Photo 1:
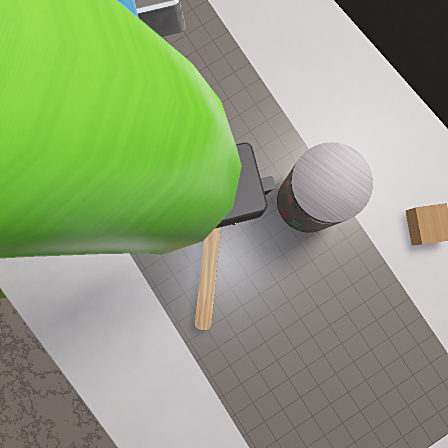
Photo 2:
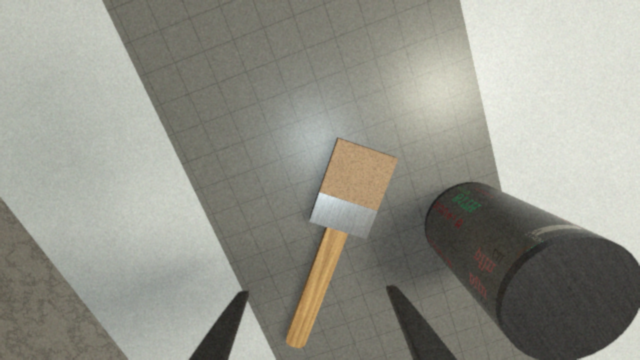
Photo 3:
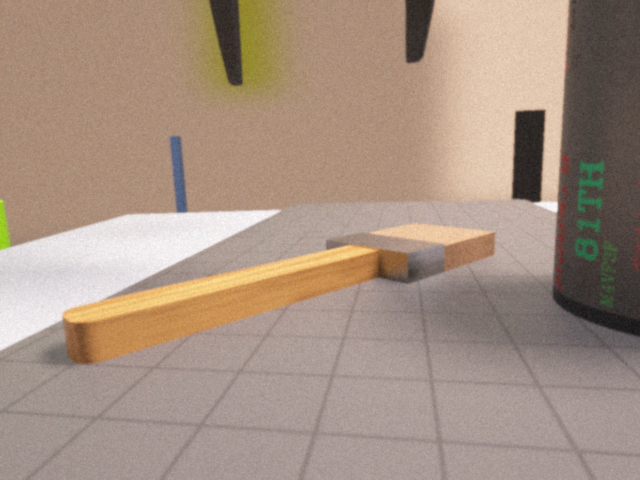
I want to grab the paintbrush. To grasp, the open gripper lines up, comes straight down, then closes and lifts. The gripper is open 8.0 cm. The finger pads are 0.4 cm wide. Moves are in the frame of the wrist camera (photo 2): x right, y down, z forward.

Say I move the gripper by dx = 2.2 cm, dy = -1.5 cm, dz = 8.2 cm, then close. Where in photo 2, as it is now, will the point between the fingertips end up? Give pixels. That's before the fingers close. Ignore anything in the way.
(344, 238)

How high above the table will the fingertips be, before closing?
0.5 cm

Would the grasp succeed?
Yes

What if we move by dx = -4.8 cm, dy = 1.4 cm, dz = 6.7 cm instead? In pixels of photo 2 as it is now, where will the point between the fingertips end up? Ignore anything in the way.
(258, 276)

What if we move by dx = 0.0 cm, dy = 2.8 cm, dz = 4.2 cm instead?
(318, 307)
